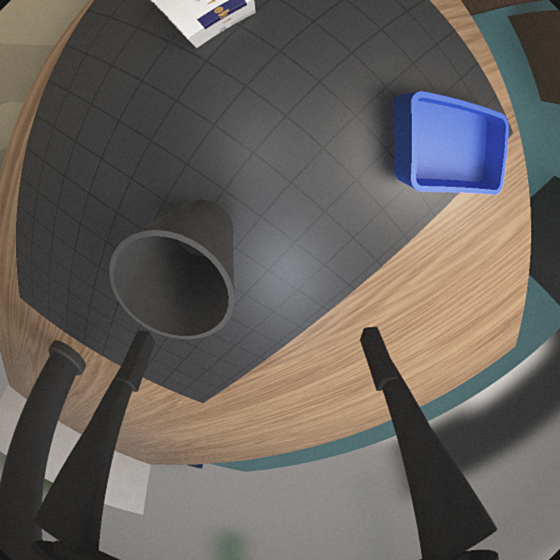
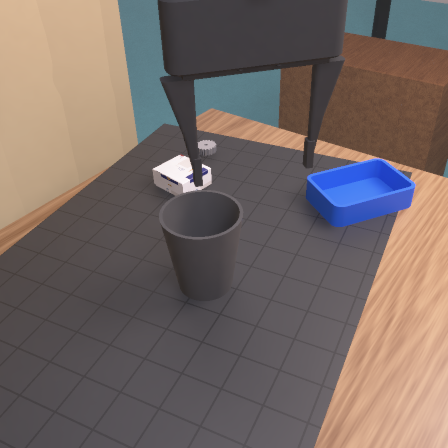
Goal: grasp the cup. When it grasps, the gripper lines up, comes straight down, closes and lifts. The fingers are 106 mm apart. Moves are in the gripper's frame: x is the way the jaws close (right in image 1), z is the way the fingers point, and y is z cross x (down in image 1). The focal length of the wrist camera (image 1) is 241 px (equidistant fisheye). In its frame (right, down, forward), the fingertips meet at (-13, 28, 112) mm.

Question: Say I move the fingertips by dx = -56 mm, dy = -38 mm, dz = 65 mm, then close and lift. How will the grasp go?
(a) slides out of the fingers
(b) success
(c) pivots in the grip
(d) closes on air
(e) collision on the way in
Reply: a

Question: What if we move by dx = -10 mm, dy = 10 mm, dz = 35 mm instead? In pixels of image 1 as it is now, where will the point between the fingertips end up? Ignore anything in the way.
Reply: (241, 306)

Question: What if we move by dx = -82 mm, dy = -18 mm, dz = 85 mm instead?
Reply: (154, 236)

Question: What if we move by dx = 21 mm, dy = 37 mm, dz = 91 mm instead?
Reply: (285, 285)

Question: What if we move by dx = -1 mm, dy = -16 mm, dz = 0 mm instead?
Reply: (247, 315)
